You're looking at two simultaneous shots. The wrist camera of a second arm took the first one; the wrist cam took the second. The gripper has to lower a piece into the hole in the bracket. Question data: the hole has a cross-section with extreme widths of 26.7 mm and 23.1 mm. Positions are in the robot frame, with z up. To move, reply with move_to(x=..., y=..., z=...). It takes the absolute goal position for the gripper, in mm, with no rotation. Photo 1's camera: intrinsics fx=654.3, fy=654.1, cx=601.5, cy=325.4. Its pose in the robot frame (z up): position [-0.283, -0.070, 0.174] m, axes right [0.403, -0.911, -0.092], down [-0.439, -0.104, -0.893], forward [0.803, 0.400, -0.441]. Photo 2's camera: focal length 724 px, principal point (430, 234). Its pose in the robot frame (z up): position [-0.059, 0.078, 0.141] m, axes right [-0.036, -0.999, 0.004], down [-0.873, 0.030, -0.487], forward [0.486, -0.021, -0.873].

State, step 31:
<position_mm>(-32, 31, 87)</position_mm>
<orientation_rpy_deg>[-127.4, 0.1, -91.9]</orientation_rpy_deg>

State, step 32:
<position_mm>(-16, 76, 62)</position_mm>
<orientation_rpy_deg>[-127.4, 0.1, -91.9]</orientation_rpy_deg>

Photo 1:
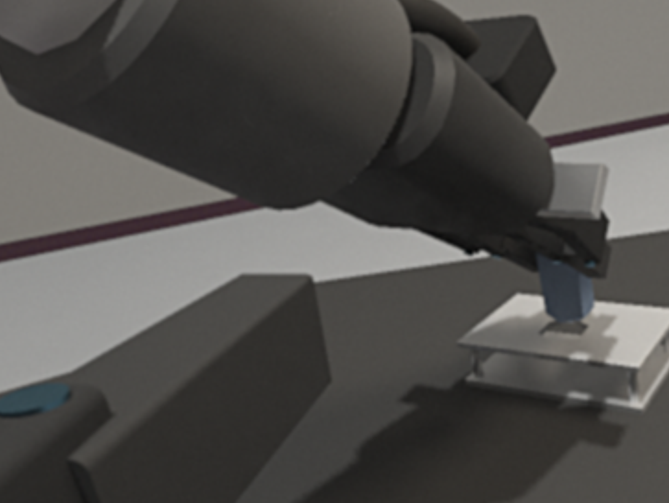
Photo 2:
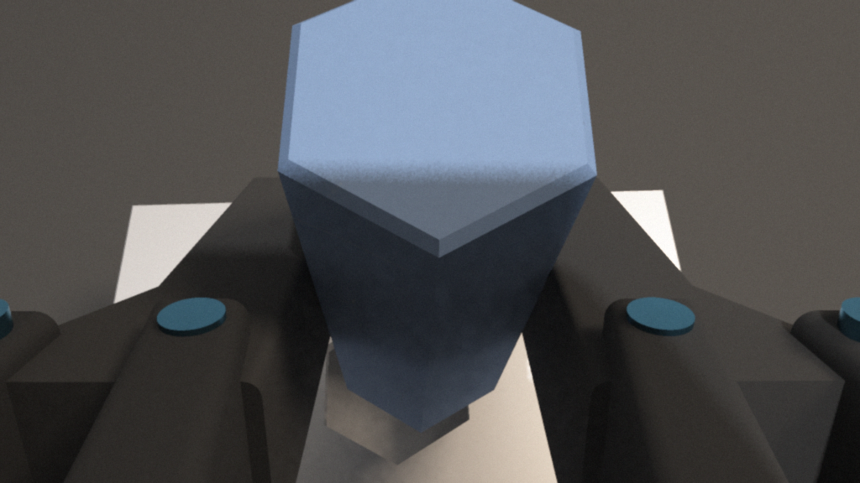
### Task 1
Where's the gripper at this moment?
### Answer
(-16, 76, 62)

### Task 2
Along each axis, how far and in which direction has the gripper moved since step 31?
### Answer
(16, 45, -25)

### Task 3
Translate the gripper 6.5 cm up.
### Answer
move_to(x=-16, y=76, z=127)
